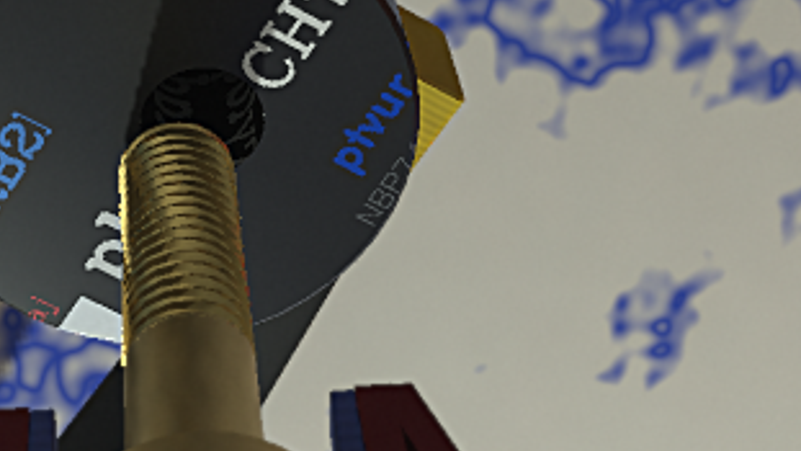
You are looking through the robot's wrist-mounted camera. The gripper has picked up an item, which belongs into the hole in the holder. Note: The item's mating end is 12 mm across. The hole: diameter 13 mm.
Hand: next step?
Shift the item 2.9 mm right and 4.2 mm towards the camera. Then guide it straight in.
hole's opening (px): (202, 122)
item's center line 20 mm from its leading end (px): (184, 282)
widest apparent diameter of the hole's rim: 125 px
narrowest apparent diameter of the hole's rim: 108 px
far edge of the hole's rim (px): (206, 176)
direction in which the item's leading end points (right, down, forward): [-0.08, -0.38, 0.92]
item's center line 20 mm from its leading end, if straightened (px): (184, 282)
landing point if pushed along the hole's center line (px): (176, 159)
